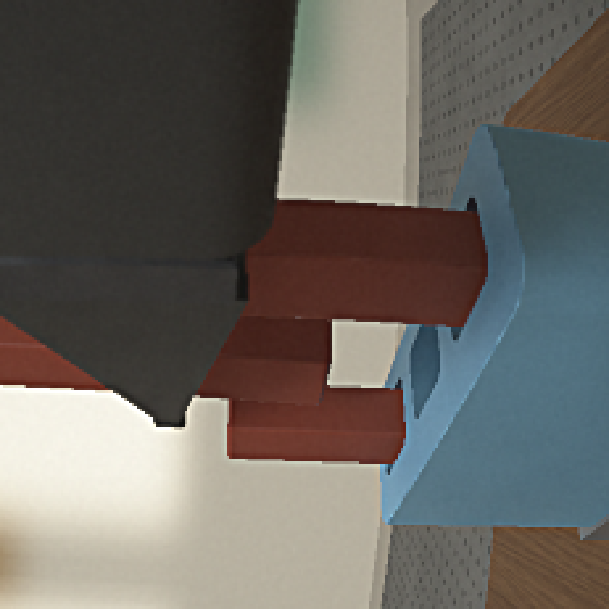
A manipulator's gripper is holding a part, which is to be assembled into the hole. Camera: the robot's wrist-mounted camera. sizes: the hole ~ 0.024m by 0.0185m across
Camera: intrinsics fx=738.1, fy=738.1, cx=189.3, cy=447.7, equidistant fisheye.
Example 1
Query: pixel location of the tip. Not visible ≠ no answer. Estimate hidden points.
(326,360)
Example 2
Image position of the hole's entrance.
(423,362)
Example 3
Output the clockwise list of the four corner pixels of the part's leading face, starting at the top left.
(331,316), (331,363), (321,402), (322,358)
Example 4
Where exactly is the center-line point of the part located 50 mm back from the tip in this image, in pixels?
(97,346)
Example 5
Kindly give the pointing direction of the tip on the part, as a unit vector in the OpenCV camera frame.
[0.99, 0.07, -0.08]
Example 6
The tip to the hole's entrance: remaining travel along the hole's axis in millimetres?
21.2 mm
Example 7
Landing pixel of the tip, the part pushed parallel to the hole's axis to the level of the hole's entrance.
(421,365)
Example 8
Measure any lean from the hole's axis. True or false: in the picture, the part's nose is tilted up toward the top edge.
False
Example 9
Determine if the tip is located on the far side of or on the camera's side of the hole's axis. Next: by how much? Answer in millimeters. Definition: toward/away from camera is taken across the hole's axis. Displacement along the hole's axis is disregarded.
Hard to tell from this view: somewhere between 6.0 mm to the camera's side and 5.0 mm to the far side. I'd look again from closer, or from another side.
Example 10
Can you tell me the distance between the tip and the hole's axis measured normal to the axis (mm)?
1.8 mm
